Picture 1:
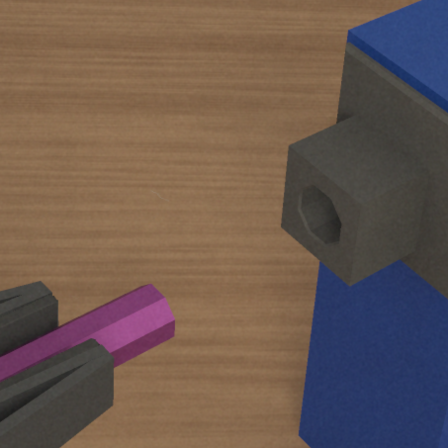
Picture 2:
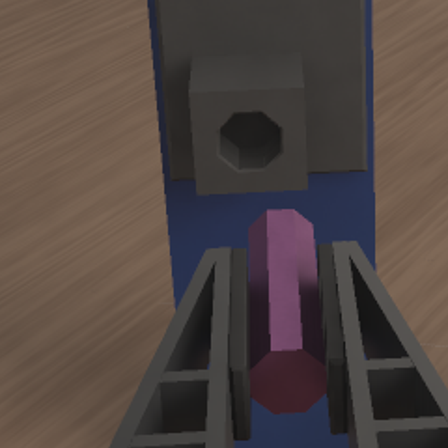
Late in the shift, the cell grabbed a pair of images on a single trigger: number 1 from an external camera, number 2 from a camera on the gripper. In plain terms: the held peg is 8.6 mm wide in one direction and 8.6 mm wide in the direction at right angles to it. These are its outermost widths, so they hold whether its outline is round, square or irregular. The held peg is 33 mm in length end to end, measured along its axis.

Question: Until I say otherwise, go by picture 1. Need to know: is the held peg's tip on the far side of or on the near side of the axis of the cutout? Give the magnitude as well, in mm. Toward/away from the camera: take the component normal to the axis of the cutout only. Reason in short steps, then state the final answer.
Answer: Picture 1: tip at (157, 311), cutout at (319, 216)
Picture 2: tip at (281, 237), cutout at (249, 142)
Let g be the gap along the axis, d the offset away from picture 1's camera, and s the offset downward in picture 1
s ≈ 1.9 mm
In picture 1 it looks 27.7 mm out along the axis: 0.84 g + 0.54 d = 27.7
In picture 2 it looks 4.2 mm across the axis (right is positive): -0.59 d + 0.81 s = 4.2
Solving: g = 35.9 mm, d = -4.5 mm
Final answer: Near side, 4.5 mm

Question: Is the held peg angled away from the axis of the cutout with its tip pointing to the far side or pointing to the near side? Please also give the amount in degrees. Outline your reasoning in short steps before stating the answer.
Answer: If it were straight, the held peg would be seen about 65° from end-on
It's seen about 65° from end-on
Its tail end leans 65 - 65 = 0°
Final answer: 0°
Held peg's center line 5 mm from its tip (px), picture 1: (129, 325)
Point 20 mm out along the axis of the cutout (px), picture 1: (223, 264)
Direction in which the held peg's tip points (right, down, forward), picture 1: [0.75, -0.37, 0.55]
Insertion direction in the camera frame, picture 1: [0.75, -0.37, 0.55]
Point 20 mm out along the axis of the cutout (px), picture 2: (249, 200)
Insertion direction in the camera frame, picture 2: [-0.09, -0.43, 0.90]
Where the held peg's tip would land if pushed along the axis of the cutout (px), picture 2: (276, 128)
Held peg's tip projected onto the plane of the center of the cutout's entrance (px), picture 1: (337, 220)

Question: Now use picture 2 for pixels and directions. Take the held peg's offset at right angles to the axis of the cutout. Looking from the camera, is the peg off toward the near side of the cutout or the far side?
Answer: Near side
